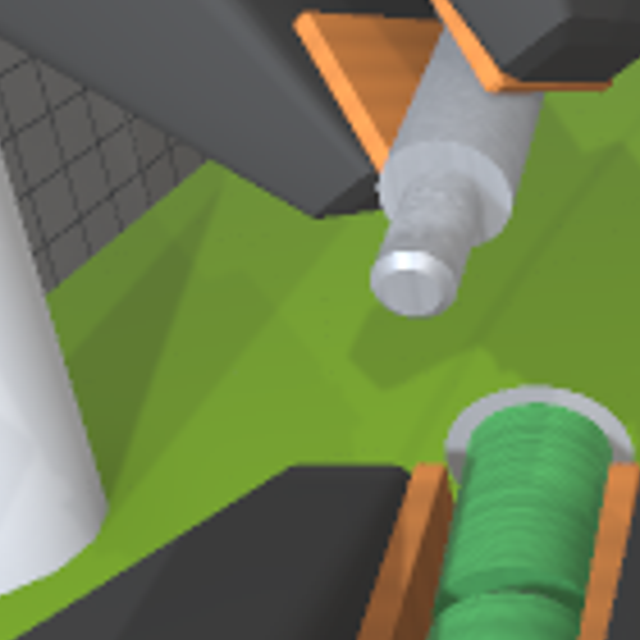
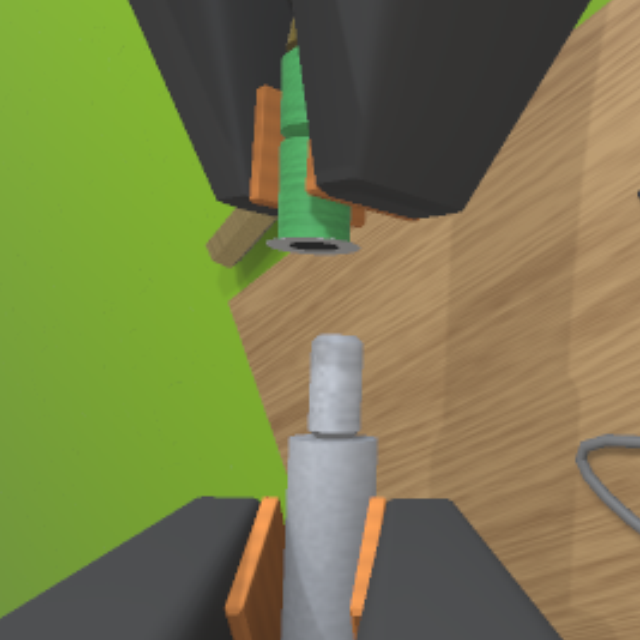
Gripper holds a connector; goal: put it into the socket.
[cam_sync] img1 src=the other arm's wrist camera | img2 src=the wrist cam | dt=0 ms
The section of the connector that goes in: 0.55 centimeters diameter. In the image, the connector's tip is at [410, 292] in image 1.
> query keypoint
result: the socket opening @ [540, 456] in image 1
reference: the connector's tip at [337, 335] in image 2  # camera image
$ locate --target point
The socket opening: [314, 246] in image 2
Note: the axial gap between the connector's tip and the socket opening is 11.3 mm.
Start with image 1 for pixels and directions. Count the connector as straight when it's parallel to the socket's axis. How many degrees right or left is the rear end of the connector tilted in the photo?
2.2° right.

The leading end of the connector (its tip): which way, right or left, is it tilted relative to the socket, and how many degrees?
Left, 2.2°

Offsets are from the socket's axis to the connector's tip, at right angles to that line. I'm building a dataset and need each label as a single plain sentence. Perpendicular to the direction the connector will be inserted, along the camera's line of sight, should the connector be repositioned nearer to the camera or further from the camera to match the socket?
It should be repositioned further from the camera.

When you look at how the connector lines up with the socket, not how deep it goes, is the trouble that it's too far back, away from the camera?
No
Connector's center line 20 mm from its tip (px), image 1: [469, 129]
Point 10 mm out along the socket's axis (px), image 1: [556, 345]
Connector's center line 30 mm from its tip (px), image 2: [327, 617]
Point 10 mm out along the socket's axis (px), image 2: [312, 329]
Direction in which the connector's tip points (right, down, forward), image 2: [0.03, -1.00, 0.03]
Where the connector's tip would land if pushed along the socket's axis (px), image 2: [340, 231]
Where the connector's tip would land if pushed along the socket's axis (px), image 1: [374, 416]

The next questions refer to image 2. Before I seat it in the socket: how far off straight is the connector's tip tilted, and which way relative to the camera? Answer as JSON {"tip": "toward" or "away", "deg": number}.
{"tip": "toward", "deg": 2.0}

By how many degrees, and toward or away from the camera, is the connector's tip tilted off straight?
2.0 degrees, toward the camera.
